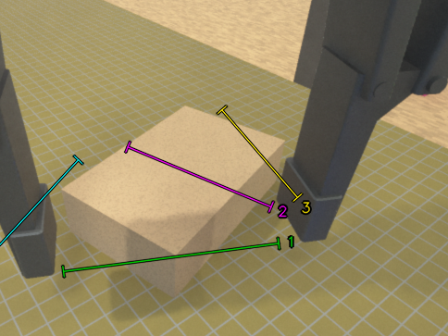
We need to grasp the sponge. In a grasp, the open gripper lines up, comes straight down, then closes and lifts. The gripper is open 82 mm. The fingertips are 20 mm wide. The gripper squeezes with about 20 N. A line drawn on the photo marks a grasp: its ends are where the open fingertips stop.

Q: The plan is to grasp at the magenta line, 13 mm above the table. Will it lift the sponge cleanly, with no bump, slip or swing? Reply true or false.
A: true
